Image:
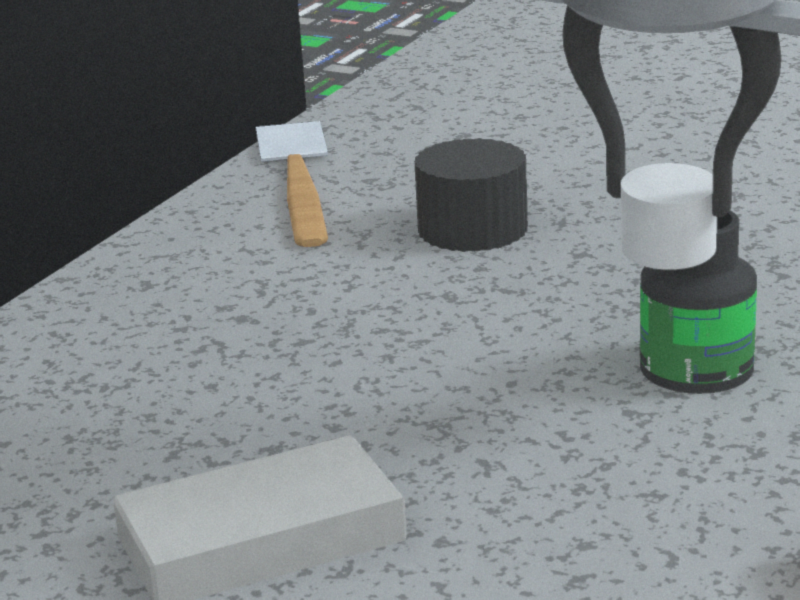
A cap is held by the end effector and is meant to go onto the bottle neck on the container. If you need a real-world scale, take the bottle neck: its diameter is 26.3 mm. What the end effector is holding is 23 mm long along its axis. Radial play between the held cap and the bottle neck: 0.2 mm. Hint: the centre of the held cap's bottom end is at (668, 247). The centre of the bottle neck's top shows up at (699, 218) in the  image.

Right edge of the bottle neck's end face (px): (737, 218)
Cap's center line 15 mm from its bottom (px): (668, 206)
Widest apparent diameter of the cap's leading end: 95 px
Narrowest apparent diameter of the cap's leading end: 43 px
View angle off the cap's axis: 63 degrees
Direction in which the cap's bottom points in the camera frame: [0.05, 0.88, 0.48]
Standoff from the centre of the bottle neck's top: 0.8 mm
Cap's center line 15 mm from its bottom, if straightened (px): (668, 205)
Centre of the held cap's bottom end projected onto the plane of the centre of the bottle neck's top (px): (668, 250)
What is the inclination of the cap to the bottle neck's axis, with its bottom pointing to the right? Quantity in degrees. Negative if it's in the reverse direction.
0
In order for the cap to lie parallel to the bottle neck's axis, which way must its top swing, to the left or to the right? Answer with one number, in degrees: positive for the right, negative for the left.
0
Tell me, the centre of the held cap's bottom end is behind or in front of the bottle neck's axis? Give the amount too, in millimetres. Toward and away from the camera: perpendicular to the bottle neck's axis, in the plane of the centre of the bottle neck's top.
25.9 mm in front
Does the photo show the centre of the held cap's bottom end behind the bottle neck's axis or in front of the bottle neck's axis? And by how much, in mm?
25.9 mm in front
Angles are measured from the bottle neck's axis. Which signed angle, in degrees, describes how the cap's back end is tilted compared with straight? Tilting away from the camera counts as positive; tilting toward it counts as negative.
-3°
